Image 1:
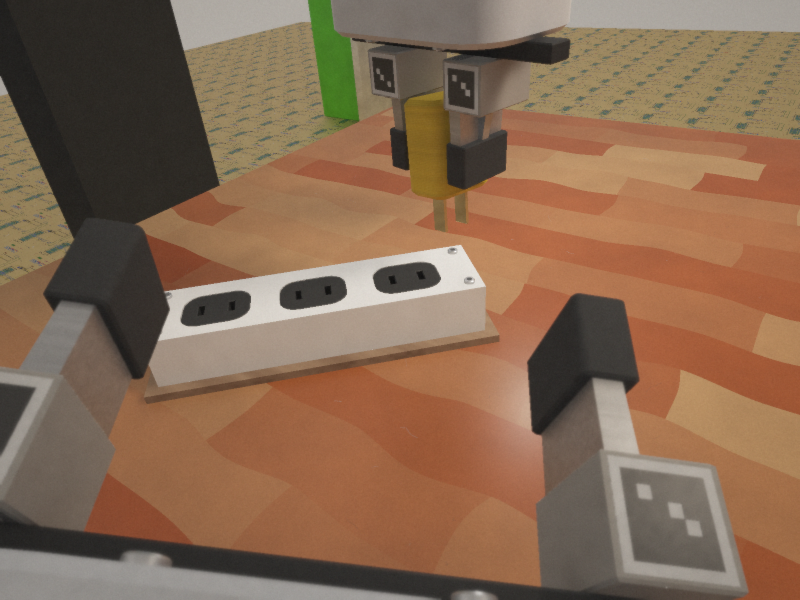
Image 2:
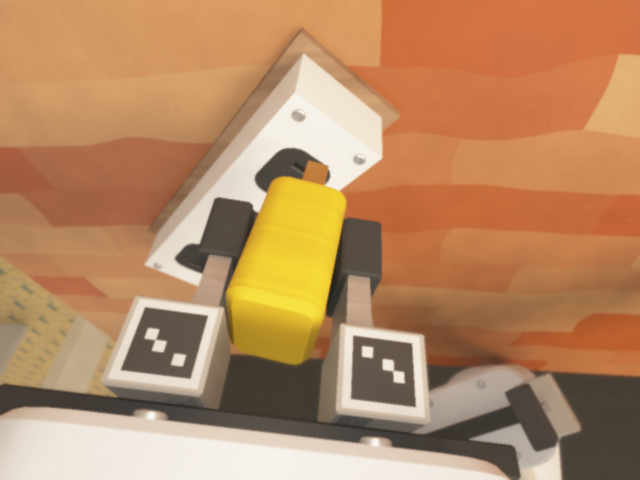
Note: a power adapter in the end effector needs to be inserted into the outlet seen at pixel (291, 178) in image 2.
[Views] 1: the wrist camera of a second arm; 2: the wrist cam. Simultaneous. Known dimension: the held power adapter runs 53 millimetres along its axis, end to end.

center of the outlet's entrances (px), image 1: (406, 277)
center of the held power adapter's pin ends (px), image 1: (451, 226)
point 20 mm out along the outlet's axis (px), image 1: (403, 236)
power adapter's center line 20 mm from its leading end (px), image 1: (449, 180)
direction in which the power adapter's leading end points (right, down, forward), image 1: [0.10, 0.89, 0.45]
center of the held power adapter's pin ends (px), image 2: (315, 180)
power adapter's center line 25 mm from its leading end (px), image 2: (298, 239)
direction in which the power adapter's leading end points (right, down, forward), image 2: [0.18, -0.74, 0.64]
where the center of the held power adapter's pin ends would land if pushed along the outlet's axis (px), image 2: (320, 140)
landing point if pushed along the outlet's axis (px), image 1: (452, 265)
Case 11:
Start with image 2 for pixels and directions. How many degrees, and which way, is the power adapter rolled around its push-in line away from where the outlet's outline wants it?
31.2° counterclockwise.
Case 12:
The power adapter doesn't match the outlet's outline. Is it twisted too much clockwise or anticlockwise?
anticlockwise
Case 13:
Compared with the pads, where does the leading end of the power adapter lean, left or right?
right
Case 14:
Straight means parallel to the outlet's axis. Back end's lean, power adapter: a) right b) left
b
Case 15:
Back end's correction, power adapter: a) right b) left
a
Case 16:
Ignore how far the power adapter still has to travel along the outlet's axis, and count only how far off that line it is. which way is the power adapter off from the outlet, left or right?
right
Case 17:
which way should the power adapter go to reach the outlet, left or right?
left
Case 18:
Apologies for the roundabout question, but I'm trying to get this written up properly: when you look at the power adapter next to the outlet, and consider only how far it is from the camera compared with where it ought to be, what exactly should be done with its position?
Move it farther from the camera
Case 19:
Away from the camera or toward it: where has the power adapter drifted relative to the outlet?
Toward it
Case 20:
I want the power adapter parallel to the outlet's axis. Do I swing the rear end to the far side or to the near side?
far side
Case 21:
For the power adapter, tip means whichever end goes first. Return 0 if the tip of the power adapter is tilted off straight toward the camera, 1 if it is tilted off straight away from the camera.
1
